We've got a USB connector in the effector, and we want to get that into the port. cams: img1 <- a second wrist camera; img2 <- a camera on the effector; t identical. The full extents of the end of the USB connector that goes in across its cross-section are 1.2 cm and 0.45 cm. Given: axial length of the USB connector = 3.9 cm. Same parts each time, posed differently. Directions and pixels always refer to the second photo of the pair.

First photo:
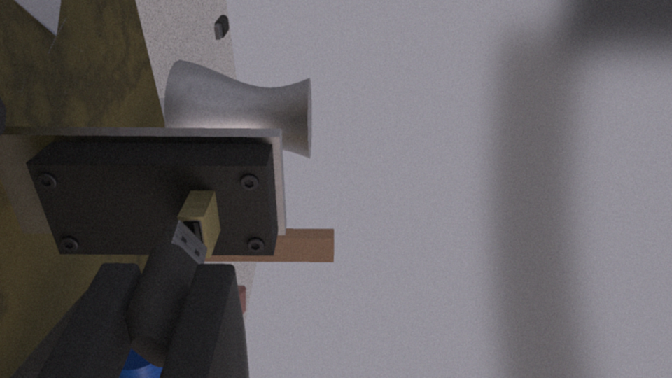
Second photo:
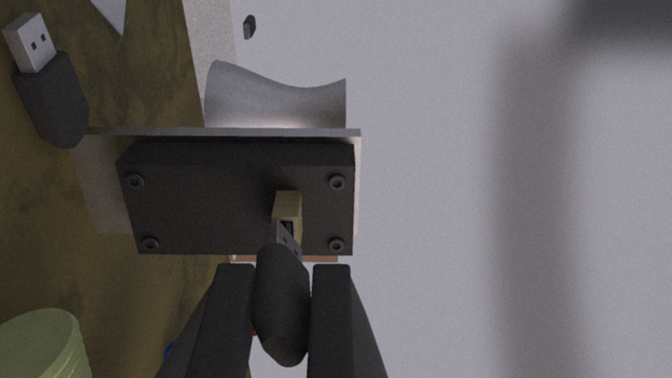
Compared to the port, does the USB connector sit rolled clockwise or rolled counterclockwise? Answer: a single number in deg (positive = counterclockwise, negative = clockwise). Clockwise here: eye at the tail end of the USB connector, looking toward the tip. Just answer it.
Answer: +31
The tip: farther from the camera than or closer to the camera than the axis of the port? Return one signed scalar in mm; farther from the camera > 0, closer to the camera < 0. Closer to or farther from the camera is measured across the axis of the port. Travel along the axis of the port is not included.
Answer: -3.8
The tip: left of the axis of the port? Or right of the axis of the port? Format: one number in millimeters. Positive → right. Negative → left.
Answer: -0.6
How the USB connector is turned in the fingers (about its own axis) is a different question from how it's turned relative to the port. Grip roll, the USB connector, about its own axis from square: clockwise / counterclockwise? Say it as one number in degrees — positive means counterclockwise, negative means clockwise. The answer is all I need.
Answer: +31
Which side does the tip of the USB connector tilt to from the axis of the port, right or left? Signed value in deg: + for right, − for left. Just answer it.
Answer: -5
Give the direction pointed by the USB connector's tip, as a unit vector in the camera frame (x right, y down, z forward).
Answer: [-0.09, -0.51, 0.86]

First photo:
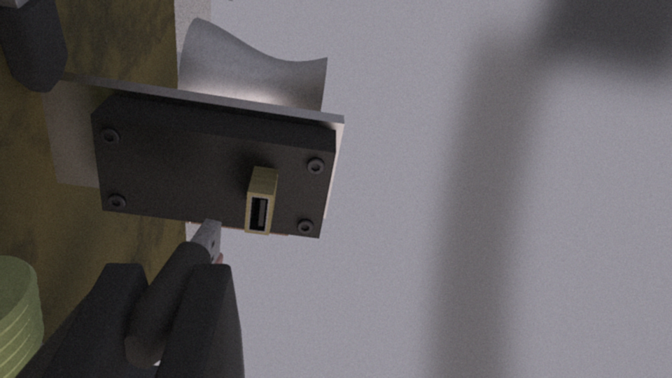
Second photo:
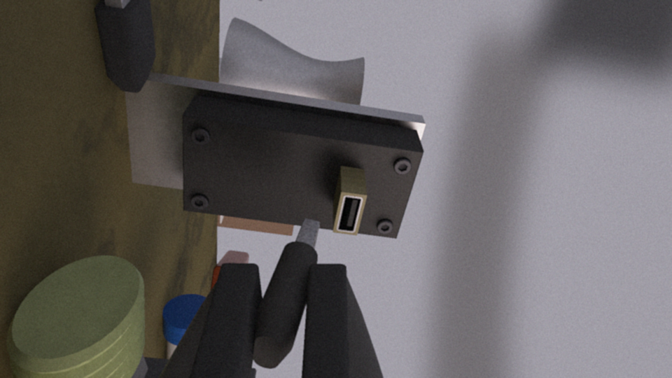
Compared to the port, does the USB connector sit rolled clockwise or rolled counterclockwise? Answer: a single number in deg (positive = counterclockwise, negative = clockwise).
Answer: 0
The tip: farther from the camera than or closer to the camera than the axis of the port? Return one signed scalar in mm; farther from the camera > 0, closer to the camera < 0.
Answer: +0.7
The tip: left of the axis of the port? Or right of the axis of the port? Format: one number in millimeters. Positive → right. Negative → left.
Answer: -11.4
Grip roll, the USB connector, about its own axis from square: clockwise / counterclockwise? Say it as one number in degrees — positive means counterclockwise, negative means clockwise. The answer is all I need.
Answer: -10
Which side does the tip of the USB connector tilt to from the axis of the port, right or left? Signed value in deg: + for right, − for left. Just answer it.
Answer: +10
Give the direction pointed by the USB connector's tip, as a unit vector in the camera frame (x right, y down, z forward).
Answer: [0.18, -0.53, 0.83]

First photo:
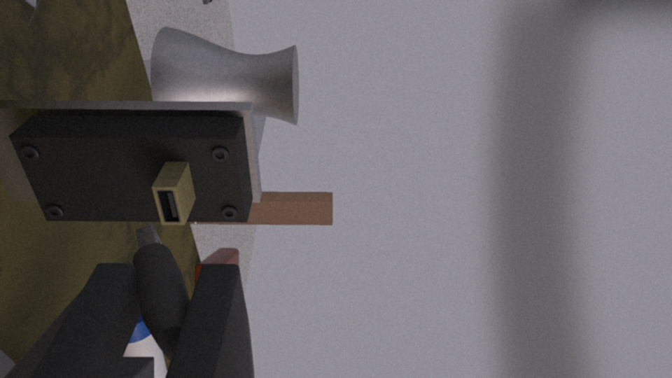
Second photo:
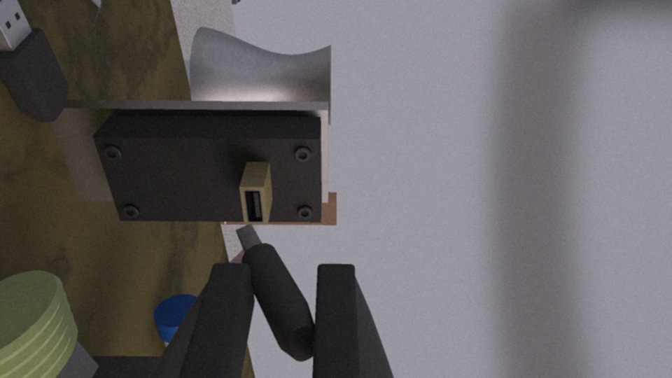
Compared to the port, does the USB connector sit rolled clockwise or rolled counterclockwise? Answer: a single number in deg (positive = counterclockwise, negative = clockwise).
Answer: +10
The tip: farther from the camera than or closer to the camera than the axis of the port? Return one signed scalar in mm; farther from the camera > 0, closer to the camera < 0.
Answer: -3.1
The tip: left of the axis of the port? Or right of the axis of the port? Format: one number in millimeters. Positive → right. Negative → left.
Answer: +1.0
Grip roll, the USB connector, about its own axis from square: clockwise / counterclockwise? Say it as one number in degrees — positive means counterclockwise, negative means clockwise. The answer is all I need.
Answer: +12
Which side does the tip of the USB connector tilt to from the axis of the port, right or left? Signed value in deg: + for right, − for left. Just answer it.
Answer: -23
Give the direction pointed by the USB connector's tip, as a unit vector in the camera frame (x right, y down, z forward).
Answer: [-0.43, -0.45, 0.78]

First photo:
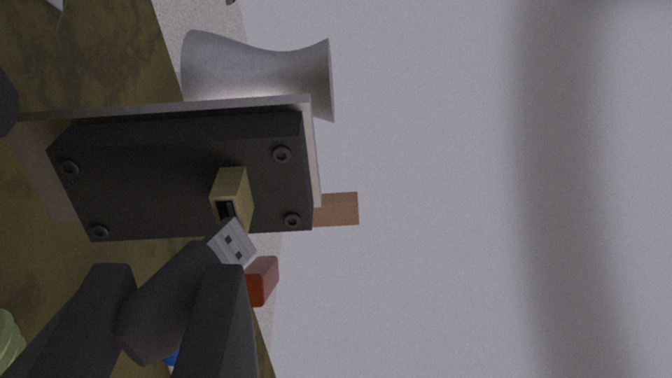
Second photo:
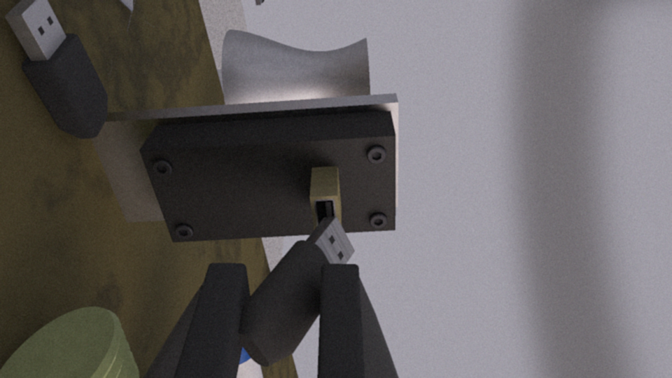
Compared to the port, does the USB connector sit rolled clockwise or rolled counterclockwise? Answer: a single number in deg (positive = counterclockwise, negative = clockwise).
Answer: +23
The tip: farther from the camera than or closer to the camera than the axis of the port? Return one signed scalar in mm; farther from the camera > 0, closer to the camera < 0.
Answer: +2.9
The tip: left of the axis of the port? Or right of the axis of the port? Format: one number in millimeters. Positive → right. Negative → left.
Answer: +3.8
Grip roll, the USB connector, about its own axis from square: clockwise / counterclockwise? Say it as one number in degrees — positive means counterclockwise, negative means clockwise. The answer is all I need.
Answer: +29
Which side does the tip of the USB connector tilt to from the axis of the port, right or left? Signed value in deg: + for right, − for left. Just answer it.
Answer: +29
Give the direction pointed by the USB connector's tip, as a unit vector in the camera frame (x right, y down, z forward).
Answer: [0.48, -0.57, 0.67]

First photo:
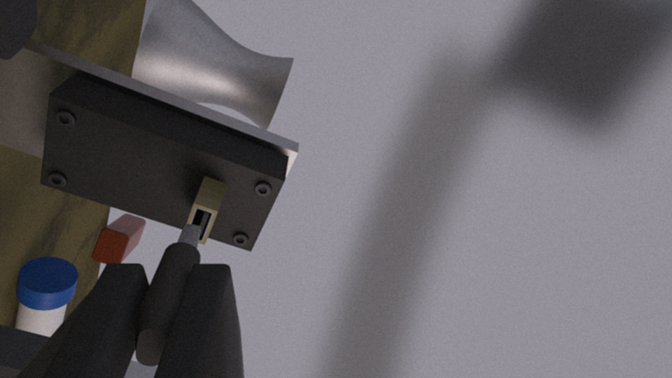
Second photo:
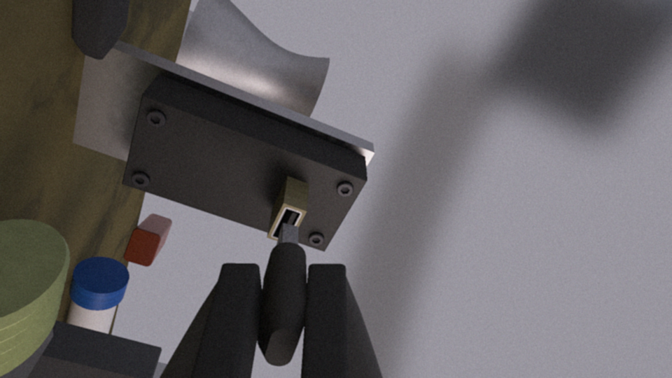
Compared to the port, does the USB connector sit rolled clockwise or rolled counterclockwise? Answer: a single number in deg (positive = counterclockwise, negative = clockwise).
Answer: +8
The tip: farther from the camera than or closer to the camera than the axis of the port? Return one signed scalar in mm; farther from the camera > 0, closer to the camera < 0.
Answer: -4.4
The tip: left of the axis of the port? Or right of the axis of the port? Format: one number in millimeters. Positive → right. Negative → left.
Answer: +0.4
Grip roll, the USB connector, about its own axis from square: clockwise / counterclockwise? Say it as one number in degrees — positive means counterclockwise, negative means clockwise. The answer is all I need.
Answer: -16
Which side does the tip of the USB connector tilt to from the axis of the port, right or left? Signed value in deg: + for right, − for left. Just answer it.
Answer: -3
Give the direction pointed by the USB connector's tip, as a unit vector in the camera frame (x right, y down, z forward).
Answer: [-0.08, -0.45, 0.89]

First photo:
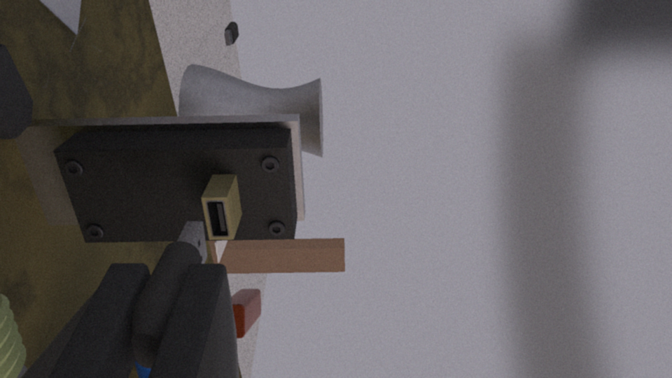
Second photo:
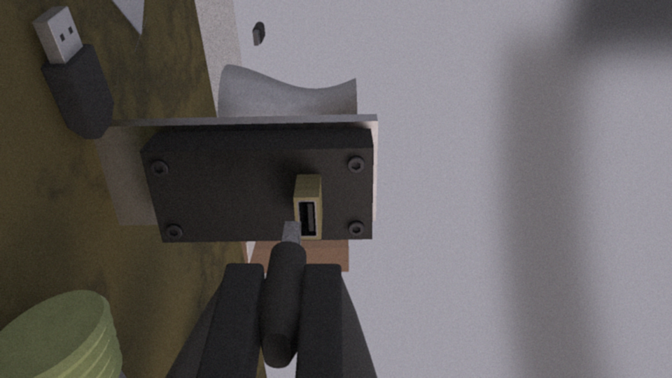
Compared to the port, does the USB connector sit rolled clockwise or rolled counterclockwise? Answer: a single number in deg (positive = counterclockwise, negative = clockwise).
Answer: -3
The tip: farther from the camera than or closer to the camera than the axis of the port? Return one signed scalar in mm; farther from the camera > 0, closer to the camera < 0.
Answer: +0.6
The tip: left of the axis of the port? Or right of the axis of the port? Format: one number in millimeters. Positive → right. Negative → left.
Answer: -3.5
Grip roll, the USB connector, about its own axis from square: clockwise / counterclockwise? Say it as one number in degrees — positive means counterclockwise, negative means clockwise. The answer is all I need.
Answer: -1
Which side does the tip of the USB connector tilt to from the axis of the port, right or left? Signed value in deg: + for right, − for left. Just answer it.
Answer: 0
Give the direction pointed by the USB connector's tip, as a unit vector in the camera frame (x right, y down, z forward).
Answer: [0.00, -0.49, 0.87]
